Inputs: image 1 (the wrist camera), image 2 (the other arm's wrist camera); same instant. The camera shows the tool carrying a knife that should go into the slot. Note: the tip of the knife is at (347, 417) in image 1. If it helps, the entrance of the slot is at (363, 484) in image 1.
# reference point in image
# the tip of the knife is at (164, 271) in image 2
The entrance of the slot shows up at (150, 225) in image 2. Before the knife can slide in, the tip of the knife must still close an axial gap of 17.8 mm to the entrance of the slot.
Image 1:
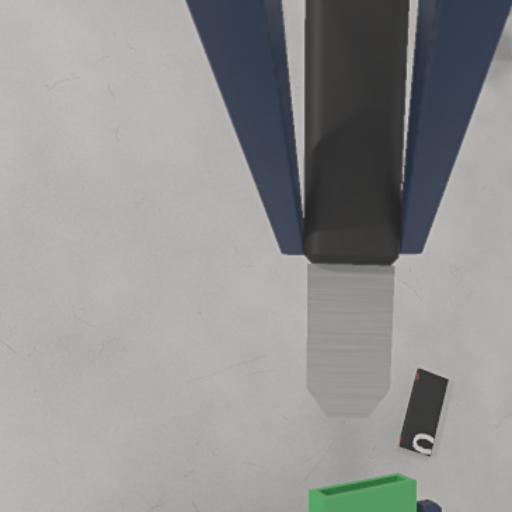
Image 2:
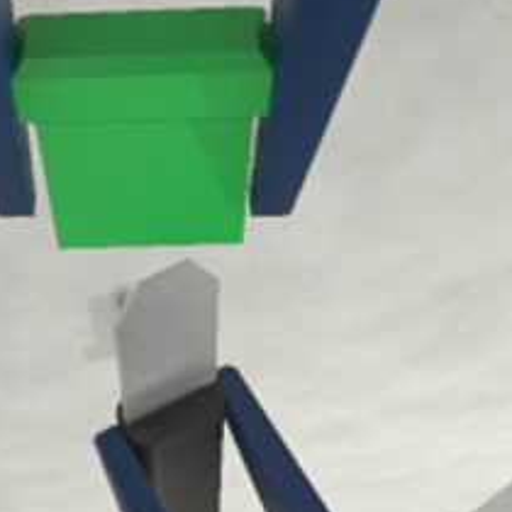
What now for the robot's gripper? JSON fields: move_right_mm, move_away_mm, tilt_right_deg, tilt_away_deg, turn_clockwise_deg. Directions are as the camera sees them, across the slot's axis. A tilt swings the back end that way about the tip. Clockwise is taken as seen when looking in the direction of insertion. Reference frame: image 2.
{"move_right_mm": -2.1, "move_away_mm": -4.9, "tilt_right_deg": 0, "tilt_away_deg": 4, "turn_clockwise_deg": -30}
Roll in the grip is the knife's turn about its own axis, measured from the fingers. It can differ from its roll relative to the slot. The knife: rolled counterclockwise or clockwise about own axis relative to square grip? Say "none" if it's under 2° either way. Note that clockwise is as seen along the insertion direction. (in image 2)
none
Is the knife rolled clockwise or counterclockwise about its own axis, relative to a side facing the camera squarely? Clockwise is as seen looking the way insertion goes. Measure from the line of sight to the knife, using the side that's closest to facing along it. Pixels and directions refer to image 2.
clockwise
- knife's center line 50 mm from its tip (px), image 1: (352, 223)
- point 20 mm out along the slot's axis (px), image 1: (363, 410)
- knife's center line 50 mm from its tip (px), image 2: (171, 424)
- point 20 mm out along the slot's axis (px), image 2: (154, 302)
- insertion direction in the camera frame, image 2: [-0.04, -0.46, -0.89]
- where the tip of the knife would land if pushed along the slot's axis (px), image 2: (162, 201)
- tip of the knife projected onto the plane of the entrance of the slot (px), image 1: (348, 481)
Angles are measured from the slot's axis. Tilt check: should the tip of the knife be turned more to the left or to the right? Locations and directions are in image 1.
right
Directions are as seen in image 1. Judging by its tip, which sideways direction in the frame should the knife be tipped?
Right
